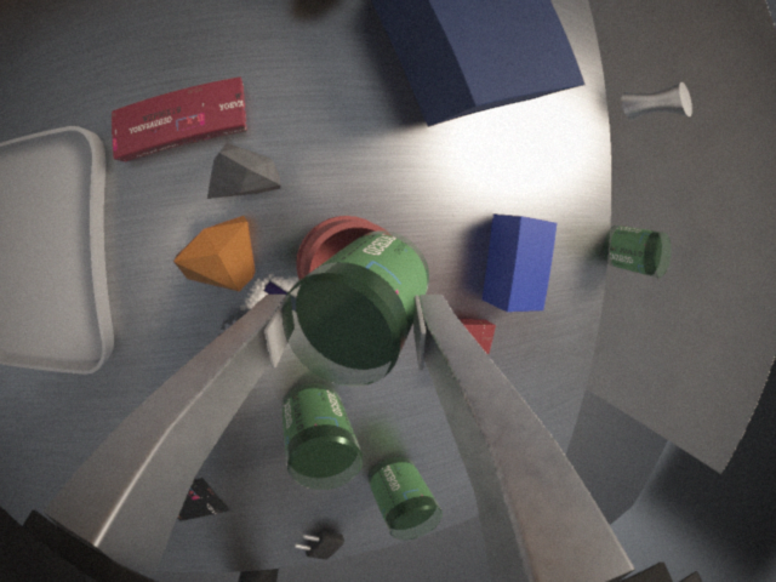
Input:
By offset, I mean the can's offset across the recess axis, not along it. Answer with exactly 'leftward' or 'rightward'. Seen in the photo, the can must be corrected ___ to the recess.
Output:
leftward
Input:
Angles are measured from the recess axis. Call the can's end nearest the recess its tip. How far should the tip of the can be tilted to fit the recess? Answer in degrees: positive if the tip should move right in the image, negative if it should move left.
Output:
-33.6°
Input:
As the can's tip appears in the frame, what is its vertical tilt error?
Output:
Tip tilted up
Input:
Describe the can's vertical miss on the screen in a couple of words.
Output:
Too far up
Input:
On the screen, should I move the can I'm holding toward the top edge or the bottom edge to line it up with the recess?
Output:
bottom
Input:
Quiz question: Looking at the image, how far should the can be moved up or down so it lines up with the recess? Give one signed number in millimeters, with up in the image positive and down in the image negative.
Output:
-3 mm
